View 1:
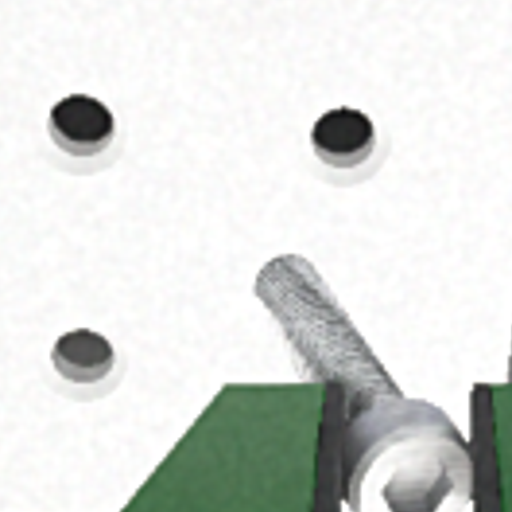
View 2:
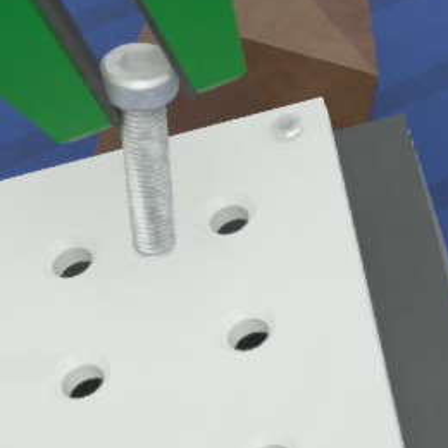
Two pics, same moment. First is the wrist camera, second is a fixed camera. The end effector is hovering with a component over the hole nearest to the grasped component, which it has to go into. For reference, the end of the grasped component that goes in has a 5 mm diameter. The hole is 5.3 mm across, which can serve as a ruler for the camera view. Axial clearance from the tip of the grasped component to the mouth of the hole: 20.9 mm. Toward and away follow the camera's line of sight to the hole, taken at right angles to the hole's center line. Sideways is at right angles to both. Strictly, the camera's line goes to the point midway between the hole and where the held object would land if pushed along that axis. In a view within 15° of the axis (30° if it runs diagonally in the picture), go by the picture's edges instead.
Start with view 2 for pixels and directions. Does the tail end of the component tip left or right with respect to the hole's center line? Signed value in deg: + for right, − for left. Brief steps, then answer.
Tip at (154, 245)
20 mm back along its center line: (143, 115)
If it were straight, that would be at (95, 127)
The difference has a component of 48.6 px right
At about 9.59 px/mm, that's 48.6 / 9.59 = 5.1 mm
Its tail end leans asin(5.1 / 20) = 15° that way, so its tip points left
So: 15
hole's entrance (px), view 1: (344, 143)
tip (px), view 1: (284, 283)
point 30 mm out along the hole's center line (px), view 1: (366, 322)
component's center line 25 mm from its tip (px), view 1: (403, 466)
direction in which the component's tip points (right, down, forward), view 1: [-0.33, -0.43, 0.84]
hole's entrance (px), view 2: (245, 328)
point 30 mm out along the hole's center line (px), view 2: (171, 169)
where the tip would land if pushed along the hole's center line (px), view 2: (208, 352)
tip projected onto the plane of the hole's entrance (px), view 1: (280, 164)
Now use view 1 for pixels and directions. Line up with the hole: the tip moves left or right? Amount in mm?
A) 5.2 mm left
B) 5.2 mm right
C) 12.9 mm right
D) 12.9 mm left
B
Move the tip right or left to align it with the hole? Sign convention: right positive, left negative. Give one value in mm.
5.2
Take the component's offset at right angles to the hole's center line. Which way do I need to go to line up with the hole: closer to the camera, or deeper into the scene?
Closer to the camera.
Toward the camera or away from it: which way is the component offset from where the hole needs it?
Away
